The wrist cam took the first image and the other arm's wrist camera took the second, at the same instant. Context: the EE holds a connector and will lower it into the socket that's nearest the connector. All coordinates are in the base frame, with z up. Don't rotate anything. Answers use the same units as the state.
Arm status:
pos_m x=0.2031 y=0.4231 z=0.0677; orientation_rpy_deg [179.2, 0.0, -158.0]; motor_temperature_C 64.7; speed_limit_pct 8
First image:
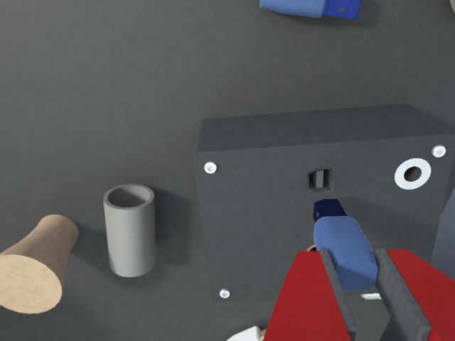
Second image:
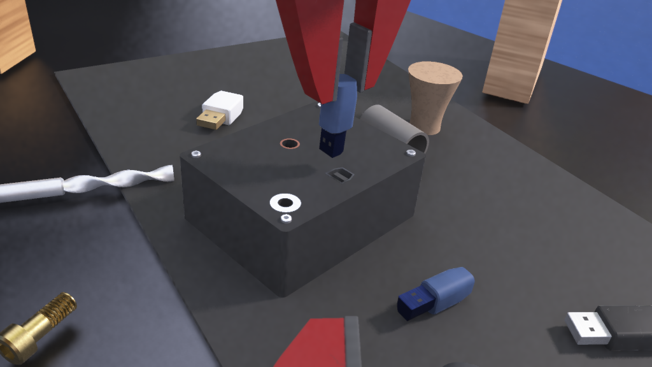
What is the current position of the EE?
x=0.2031 y=0.4231 z=0.0677
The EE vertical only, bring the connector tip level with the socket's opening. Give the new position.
x=0.2031 y=0.4231 z=0.0595
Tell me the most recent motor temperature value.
64.7 C
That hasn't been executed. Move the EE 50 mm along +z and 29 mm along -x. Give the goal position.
x=0.1741 y=0.4231 z=0.1177
